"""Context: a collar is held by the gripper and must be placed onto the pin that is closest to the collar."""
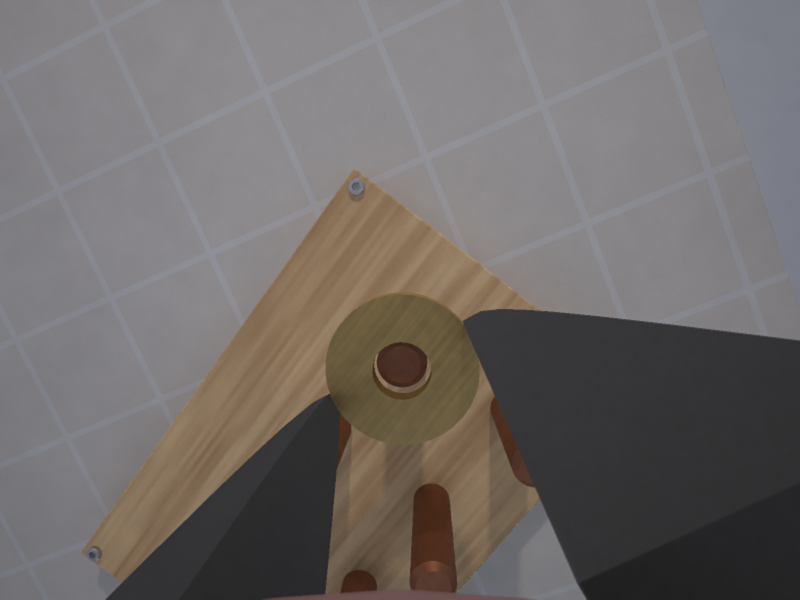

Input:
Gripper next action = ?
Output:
It's lined up and straight, so guide it straight on.
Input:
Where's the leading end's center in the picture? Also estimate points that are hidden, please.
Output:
(402, 365)
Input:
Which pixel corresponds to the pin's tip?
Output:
(401, 364)
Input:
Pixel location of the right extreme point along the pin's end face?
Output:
(420, 368)
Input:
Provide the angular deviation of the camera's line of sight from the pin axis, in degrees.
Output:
16 degrees
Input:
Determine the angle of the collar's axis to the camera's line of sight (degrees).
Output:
16 degrees
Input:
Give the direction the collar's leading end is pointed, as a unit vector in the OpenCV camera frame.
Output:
[0.06, -0.13, 0.99]
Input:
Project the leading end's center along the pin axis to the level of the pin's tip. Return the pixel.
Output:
(402, 365)
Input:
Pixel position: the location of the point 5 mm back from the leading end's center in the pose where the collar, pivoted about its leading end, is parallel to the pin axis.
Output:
(401, 370)
